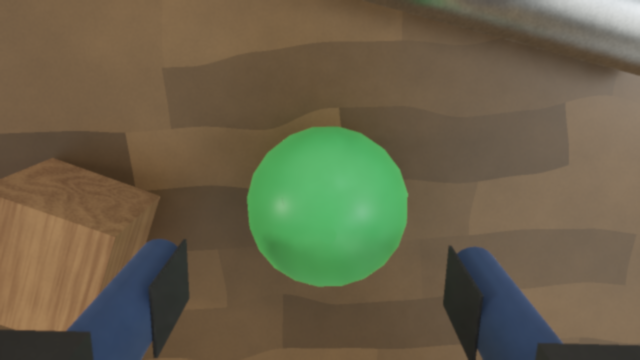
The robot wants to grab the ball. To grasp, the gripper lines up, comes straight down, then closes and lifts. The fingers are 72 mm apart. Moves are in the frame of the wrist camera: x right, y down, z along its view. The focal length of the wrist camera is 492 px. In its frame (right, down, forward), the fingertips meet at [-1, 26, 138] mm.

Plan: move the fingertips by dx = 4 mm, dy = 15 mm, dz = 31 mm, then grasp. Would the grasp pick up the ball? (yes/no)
no

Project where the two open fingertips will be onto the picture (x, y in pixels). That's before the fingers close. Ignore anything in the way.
[223, 296] and [432, 301]

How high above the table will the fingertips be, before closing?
31 mm

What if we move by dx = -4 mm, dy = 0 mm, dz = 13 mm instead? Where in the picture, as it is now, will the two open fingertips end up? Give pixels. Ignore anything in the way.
[187, 261] and [421, 267]

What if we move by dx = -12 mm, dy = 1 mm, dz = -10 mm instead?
[130, 280] and [407, 286]

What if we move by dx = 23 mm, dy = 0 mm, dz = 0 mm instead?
[271, 269] and [528, 275]

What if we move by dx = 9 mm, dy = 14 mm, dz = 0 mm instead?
[221, 319] and [478, 325]
